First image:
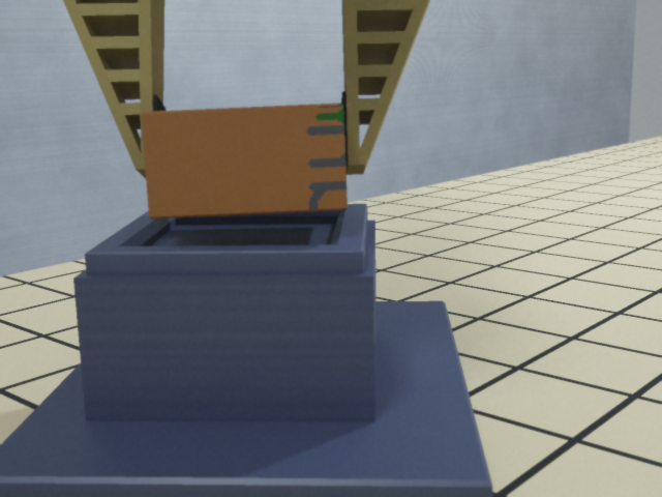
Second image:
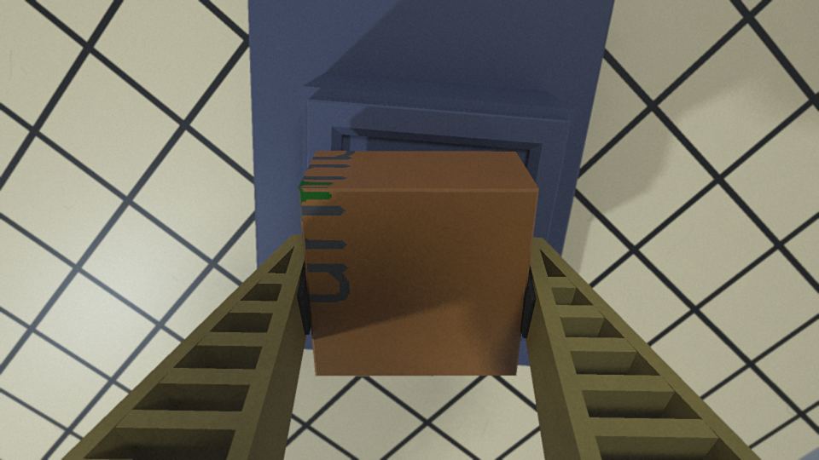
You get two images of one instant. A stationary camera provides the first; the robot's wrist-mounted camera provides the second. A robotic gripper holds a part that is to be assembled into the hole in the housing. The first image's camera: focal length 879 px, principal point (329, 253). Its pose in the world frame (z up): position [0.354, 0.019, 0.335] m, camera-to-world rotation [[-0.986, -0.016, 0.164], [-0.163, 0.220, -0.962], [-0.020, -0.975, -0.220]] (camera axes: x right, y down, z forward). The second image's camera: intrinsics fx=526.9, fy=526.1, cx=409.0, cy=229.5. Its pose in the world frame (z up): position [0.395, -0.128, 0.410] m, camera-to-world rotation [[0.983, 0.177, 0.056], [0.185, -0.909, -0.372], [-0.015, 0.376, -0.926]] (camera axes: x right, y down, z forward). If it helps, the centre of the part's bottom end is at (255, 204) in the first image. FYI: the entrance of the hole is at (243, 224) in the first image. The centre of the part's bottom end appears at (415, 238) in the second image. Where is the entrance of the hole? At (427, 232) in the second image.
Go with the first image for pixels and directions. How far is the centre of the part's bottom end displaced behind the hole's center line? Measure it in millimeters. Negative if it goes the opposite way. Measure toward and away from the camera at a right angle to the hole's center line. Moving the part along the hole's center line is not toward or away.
-0.5
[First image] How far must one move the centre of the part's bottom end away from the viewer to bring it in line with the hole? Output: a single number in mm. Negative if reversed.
0.5
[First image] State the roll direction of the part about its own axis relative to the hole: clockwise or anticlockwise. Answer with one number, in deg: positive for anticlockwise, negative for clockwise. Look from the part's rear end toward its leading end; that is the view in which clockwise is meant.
4
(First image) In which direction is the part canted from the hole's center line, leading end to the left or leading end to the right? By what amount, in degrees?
right, 1 deg
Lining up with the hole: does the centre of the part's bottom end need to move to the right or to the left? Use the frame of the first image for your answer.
left
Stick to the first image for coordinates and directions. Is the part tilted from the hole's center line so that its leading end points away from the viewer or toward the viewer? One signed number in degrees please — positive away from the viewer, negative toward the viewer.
-4
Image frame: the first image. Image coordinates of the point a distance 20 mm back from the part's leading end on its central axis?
(250, 116)
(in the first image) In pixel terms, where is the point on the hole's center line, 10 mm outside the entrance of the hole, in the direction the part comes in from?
(241, 181)
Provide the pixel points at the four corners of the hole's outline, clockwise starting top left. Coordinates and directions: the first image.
(129, 244), (175, 210), (338, 208), (328, 242)
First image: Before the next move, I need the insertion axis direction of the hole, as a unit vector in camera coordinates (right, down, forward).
[0.02, 0.98, 0.22]
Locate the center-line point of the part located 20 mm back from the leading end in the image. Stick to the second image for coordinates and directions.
(417, 286)
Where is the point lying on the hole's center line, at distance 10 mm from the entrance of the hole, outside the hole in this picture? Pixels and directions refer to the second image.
(428, 250)
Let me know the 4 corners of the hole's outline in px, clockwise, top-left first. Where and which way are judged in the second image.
(340, 136), (531, 151), (503, 316), (335, 303)
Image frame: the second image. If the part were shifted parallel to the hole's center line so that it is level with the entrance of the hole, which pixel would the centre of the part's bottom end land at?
(415, 231)
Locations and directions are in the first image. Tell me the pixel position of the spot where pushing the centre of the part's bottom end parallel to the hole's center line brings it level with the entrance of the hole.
(256, 224)
